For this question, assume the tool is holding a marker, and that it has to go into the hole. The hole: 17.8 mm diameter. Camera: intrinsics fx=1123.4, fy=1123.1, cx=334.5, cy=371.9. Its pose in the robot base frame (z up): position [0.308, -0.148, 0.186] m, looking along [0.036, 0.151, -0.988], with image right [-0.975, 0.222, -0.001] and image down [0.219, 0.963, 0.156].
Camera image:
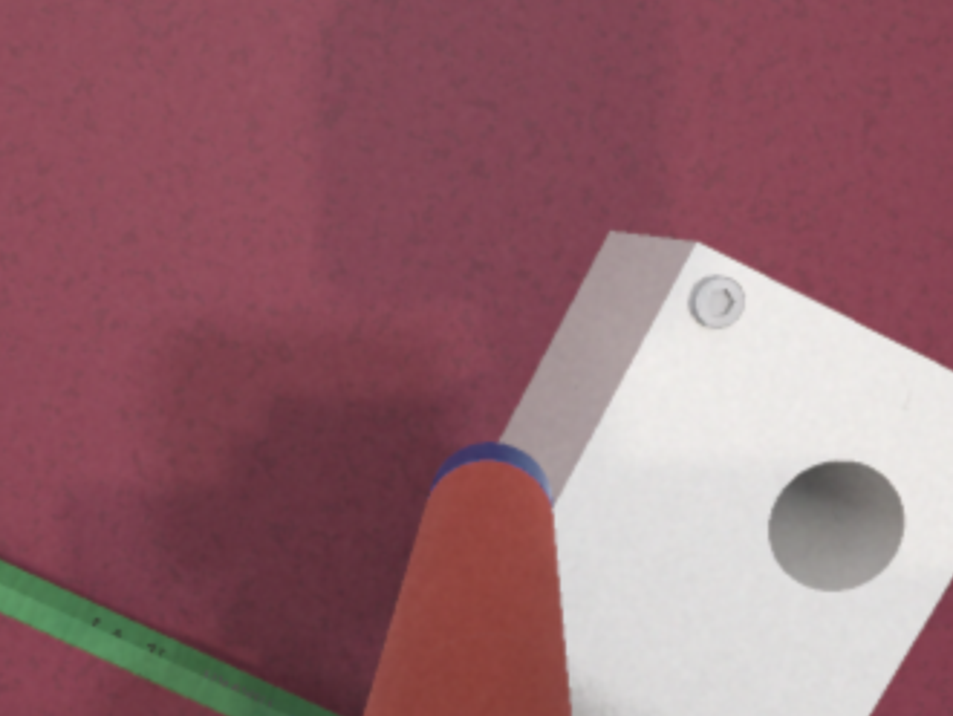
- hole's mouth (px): (836,526)
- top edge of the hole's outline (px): (841,459)
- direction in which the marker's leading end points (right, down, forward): [0.16, -0.17, 0.97]
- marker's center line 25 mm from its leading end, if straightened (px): (525,566)
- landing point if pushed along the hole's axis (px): (480,478)
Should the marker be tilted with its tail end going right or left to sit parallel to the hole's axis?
right
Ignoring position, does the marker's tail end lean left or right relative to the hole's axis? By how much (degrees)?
9.3° left
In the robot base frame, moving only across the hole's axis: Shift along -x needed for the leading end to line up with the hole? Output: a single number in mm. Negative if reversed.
44
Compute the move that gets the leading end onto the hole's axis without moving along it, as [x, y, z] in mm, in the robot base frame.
[-43.7, 16.5, 0.0]
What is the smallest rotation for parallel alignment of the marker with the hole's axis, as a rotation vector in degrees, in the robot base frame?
[-1, -9, 0]
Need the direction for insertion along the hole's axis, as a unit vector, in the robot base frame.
[0.00, 0.00, -1.00]
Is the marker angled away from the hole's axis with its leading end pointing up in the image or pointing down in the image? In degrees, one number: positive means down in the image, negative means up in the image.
-0.9
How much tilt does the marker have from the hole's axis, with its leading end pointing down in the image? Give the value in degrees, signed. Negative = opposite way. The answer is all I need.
-0.9
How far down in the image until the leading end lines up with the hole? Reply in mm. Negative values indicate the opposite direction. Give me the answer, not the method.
6
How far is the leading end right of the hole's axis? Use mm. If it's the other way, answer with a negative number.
-46
